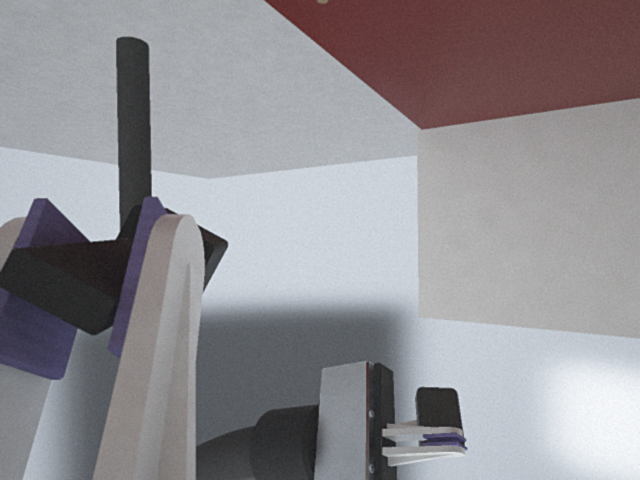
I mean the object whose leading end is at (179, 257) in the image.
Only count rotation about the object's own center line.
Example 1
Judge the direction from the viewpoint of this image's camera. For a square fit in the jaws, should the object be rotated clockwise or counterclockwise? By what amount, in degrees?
Counterclockwise, 30 degrees
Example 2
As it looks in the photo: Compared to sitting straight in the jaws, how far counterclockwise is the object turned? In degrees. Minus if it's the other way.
-30
